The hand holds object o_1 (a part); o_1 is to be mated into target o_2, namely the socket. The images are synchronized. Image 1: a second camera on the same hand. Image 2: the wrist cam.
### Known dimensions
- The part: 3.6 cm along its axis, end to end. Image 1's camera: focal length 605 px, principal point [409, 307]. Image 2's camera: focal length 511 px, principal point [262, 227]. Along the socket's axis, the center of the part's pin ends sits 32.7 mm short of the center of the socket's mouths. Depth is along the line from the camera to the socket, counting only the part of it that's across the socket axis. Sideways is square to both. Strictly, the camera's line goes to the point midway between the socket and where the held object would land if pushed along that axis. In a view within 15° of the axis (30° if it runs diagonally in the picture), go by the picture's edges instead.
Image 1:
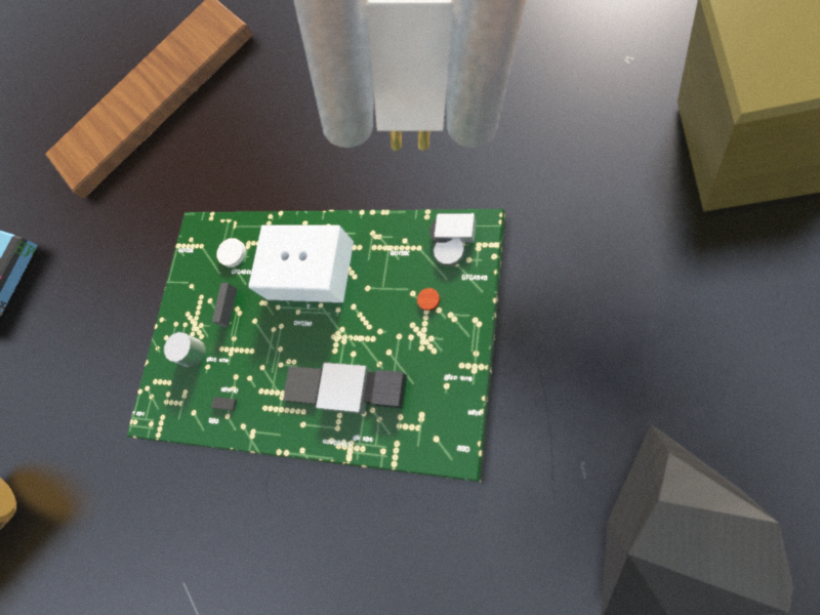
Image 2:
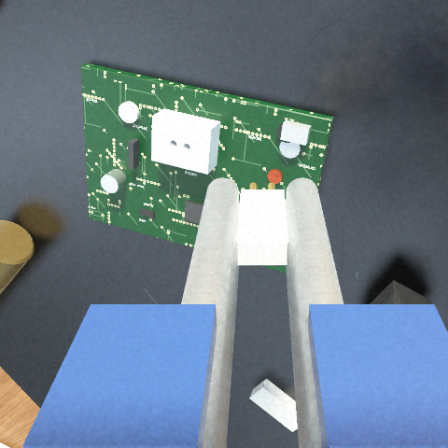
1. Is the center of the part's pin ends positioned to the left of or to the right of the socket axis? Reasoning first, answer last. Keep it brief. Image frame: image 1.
Tip at [409, 146], socket at [293, 256]
Gap along the axis ≈ 32.7 mm
Pushed straight in, it lands at [448, 222]
Its miss has a component of 140.8 px to the right
Scale that way ≈ 4.12 px/mm
Offset = 140.8 / 4.12 = 34.2 mm
=> right

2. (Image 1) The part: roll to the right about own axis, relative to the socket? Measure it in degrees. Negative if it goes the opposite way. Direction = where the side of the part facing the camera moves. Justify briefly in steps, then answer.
Across its tip, its midline runs from [391, 146] to [428, 146]
Matched to the socket, that would run from [391, 143] to [428, 148]
So it's rolled about 8° to the right
=> 8

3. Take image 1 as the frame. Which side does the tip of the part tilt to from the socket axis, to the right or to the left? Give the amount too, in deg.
13° left
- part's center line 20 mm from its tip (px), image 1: [409, 71]
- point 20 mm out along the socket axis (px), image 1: [252, 221]
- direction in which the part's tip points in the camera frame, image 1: [0.00, 0.32, 0.95]
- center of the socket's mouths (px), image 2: [179, 146]
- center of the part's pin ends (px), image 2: [262, 185]
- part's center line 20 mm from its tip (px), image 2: [262, 219]
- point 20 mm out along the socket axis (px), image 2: [153, 166]
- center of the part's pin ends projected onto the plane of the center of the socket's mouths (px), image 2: [289, 146]
